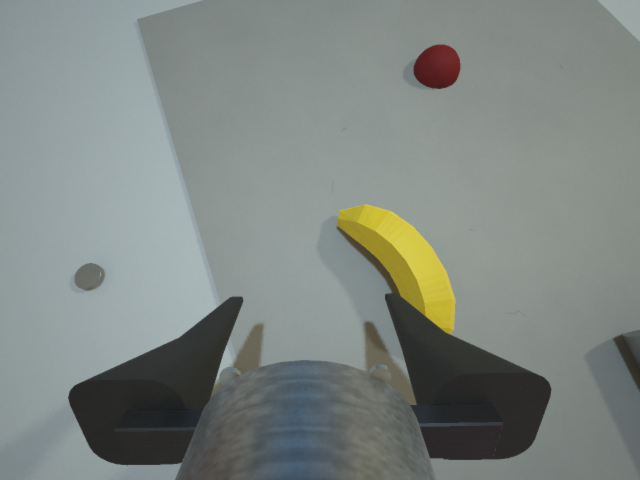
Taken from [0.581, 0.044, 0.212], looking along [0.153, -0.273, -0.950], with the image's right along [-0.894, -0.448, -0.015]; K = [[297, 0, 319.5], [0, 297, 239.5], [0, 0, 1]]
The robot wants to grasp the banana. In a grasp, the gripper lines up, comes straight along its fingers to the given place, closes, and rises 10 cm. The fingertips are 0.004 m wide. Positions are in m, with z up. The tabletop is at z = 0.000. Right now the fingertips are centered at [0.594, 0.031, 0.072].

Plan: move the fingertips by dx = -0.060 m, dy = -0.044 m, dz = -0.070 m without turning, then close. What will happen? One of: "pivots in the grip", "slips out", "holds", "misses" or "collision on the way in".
holds

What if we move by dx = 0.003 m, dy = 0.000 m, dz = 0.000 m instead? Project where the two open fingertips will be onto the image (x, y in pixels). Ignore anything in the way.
[237, 296] and [378, 293]

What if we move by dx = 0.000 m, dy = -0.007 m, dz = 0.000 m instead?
[250, 286] and [390, 283]

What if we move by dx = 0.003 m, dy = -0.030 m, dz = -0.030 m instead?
[278, 256] and [390, 254]

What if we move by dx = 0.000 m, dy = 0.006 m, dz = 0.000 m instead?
[237, 310] and [380, 307]

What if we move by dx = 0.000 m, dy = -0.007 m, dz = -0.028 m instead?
[262, 294] and [379, 291]

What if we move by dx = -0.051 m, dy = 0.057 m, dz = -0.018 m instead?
[284, 472] and [432, 469]

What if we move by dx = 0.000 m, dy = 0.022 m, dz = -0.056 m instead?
[248, 342] and [353, 340]

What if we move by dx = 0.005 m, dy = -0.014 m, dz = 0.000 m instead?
[249, 268] and [386, 265]
